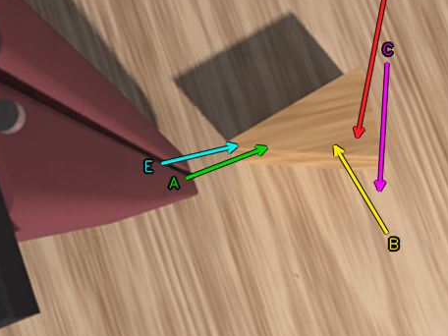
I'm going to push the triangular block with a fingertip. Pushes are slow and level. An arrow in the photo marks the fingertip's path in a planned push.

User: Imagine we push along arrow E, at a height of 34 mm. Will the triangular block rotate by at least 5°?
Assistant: No
